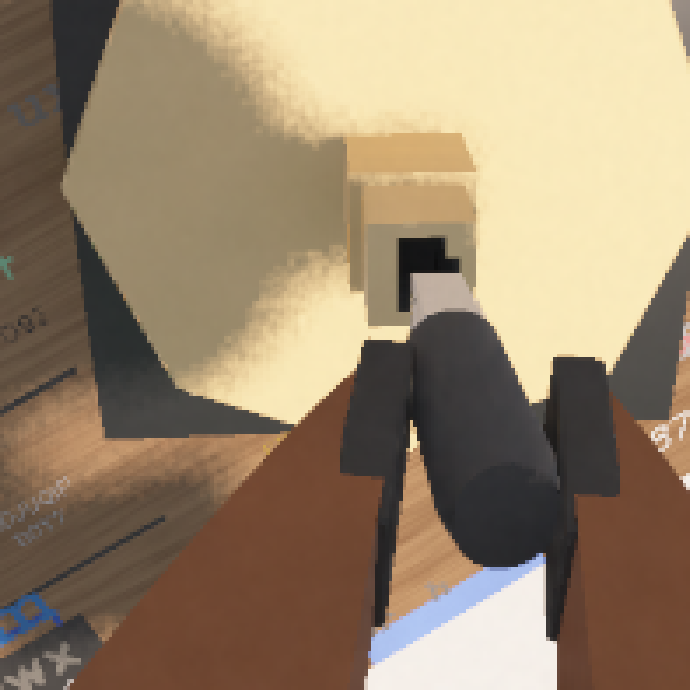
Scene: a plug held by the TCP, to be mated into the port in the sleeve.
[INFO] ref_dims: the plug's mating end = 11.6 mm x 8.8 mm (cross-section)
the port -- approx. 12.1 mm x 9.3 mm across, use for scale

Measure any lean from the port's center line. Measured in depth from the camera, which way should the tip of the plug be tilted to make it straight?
Toward the camera

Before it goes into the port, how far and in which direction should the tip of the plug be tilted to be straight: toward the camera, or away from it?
4° toward the camera

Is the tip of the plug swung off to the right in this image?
No.

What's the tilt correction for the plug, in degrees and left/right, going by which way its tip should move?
3° right

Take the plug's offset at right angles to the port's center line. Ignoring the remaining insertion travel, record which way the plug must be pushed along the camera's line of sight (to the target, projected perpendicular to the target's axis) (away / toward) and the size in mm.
Away, 3 mm
